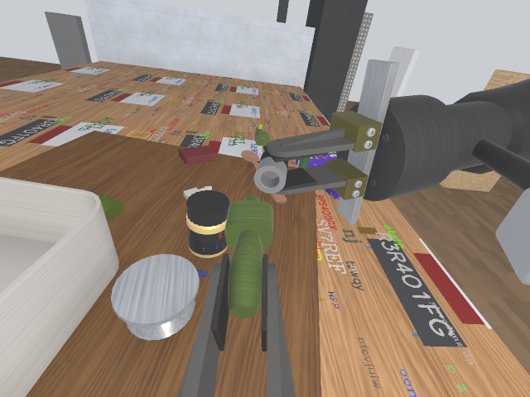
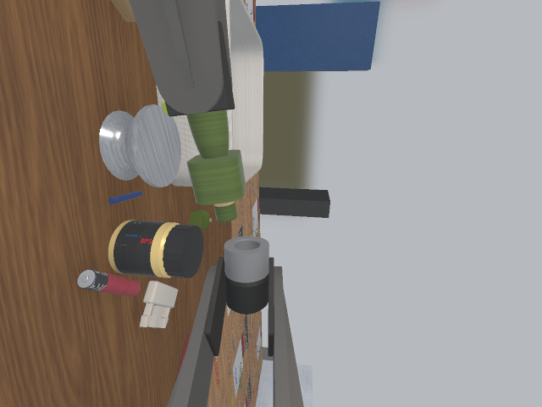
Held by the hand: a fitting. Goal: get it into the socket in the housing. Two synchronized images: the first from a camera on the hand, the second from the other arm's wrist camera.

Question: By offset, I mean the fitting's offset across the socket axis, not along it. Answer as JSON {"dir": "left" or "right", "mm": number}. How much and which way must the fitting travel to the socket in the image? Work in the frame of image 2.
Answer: {"dir": "right", "mm": 8.3}

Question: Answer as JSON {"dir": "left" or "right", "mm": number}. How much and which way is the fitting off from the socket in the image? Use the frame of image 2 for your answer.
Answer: {"dir": "left", "mm": 8.3}
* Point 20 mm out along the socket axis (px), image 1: x=265, y=198

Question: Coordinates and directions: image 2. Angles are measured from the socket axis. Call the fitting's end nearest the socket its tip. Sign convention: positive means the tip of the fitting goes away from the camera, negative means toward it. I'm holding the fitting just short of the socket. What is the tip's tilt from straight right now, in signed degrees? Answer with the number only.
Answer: 6

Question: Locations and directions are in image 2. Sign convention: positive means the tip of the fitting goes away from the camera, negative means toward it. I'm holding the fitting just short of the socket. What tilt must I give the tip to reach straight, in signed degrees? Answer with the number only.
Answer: -6
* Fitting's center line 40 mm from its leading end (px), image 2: x=209, y=127
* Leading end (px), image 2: x=227, y=217
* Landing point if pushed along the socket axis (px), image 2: x=227, y=236
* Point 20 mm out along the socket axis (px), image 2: x=246, y=198
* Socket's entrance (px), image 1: x=269, y=180
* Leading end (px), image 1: x=252, y=200

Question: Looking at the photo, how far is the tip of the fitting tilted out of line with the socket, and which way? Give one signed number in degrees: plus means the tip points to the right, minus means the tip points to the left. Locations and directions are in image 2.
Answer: 8°

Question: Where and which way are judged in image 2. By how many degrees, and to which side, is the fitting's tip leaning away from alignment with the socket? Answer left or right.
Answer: 8 degrees, right
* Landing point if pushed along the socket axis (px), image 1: x=254, y=192

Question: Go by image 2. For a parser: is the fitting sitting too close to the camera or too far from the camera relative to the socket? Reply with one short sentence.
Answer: It is too far from the camera.

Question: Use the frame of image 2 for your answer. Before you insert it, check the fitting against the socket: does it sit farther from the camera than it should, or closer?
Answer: Farther
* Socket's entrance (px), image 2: x=246, y=244
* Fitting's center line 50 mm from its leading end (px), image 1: x=246, y=274
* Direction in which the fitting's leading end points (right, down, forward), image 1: [0.01, -0.66, 0.75]

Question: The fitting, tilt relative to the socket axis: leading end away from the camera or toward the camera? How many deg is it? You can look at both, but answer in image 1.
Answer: Toward, 5°
